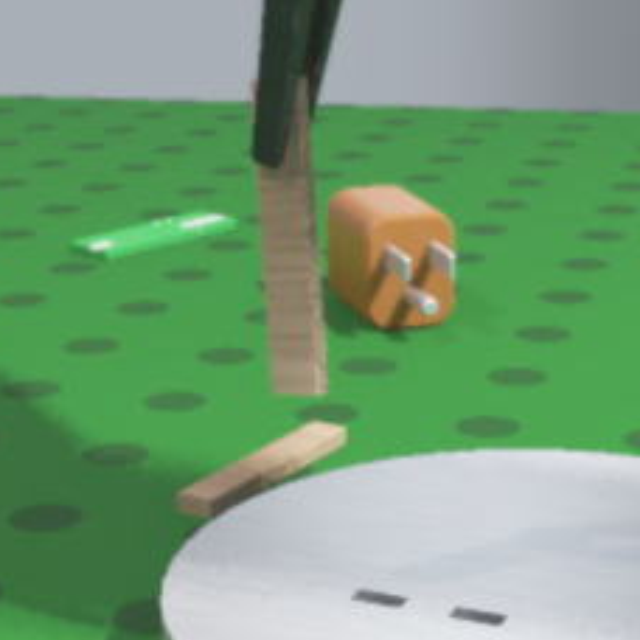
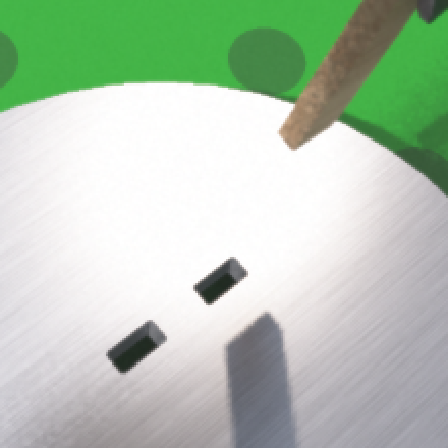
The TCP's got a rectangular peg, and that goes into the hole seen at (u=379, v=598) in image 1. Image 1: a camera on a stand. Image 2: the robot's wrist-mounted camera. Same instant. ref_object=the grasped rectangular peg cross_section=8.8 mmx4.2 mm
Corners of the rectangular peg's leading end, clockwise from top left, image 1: (271, 394), (282, 389), (329, 390), (318, 395)
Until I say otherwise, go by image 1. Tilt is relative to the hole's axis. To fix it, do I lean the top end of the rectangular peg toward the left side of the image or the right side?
Right side
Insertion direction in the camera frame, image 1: [0.03, 0.98, 0.21]
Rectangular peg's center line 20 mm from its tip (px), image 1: (292, 274)
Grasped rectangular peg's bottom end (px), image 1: (300, 392)
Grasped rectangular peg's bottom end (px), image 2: (305, 128)
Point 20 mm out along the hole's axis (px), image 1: (378, 487)
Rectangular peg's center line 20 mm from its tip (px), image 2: (349, 64)
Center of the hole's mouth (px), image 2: (221, 280)
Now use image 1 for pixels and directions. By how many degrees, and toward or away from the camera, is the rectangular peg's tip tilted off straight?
8.2 degrees, toward the camera.
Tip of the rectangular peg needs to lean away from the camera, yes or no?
Yes
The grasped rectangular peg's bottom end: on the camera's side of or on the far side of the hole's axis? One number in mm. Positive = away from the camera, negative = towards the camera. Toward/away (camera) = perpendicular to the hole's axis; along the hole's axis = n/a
+4
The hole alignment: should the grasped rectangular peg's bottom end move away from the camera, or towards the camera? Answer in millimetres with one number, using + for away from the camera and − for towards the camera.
-4
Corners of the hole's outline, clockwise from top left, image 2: (190, 287), (233, 253), (251, 274), (208, 308)
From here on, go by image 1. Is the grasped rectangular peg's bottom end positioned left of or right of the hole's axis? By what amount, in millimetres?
Left, 13 mm
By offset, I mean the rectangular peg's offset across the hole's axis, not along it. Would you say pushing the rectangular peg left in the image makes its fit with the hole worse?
Yes
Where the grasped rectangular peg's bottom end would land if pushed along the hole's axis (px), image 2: (271, 226)
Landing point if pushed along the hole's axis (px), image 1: (304, 590)
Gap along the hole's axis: 36 mm
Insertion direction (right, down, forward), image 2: [-0.23, 0.57, 0.79]
